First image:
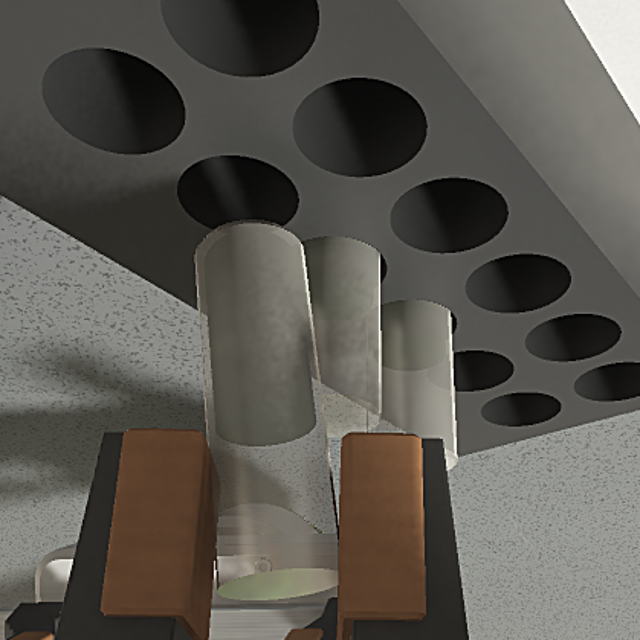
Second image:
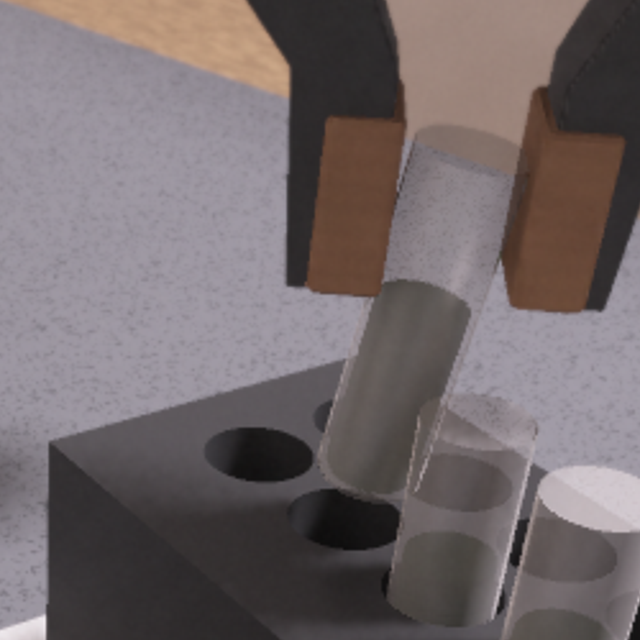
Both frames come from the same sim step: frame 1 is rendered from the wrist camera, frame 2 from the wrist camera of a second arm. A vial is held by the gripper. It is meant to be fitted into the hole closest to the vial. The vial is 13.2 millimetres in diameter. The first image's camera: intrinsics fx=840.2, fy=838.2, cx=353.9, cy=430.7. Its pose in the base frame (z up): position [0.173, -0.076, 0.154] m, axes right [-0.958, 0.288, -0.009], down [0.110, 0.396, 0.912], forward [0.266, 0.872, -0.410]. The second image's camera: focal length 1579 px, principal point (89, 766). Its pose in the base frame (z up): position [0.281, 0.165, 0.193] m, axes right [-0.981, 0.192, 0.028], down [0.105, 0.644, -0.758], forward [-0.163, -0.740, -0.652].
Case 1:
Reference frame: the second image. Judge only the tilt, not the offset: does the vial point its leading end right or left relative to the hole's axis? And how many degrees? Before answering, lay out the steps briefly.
Leading end at (366, 476)
30 mm back along its center line: (440, 251)
If it were straight, that would be at (403, 243)
The difference has a component of 37.7 px right
At about 8.98 px/mm, that's 37.7 / 8.98 = 4.2 mm
Its tail end leans asin(4.2 / 30) = 8° that way, so its leading end points left
So: left, 8°
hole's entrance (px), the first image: (238, 198)
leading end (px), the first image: (249, 250)
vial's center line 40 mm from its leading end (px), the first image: (280, 570)
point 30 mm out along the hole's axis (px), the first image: (220, 416)
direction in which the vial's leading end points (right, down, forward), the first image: [-0.13, -0.91, 0.38]
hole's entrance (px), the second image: (345, 518)
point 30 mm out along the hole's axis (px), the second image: (379, 297)
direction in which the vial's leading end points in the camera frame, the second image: [-0.16, 0.72, 0.67]
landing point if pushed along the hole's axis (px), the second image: (358, 524)
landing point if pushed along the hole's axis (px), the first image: (252, 204)
